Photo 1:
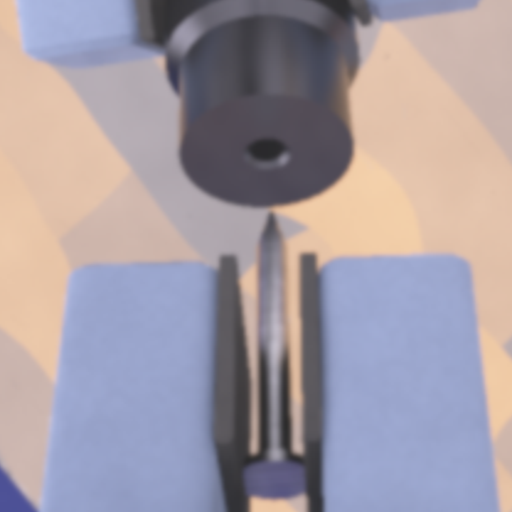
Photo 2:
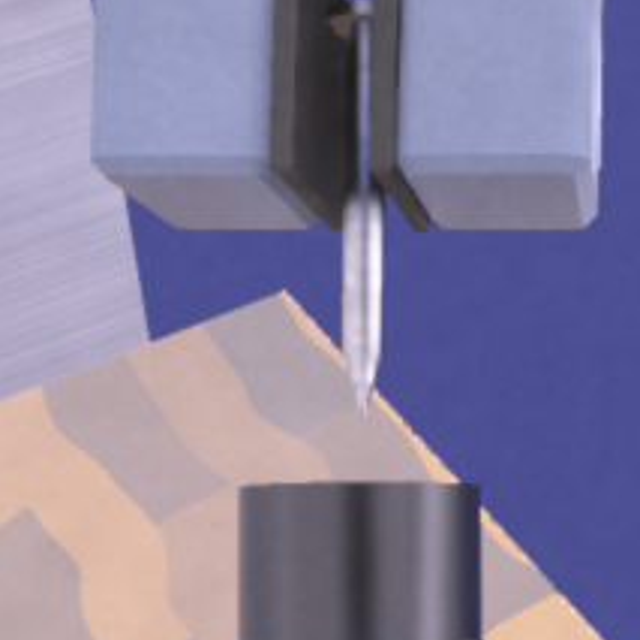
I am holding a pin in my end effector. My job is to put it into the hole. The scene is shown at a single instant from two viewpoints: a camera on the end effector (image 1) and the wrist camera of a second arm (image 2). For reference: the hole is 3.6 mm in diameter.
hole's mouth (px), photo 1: (267, 153)
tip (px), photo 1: (271, 211)
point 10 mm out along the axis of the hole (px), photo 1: (271, 236)
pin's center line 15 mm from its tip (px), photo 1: (273, 343)
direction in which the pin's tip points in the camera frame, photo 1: [-0.02, -0.73, 0.68]
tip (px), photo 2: (362, 413)
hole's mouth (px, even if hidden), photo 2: (359, 486)
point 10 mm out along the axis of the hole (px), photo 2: (358, 343)
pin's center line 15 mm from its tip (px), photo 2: (365, 201)
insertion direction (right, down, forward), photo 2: [0.01, 1.00, -0.02]
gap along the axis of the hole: 5.3 mm
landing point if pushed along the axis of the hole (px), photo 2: (363, 488)
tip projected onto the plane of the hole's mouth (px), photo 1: (269, 169)
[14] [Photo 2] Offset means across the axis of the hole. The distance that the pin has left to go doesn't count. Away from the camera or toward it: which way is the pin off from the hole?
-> away
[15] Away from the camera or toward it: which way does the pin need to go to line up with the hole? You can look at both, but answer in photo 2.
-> toward
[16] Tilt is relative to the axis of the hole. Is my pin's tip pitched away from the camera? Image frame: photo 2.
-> Yes.
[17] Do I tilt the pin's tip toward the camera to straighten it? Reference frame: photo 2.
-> Yes.
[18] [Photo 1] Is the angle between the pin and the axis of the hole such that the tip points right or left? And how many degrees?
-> 2° right
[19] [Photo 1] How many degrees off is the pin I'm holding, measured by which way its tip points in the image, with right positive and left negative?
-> 2°
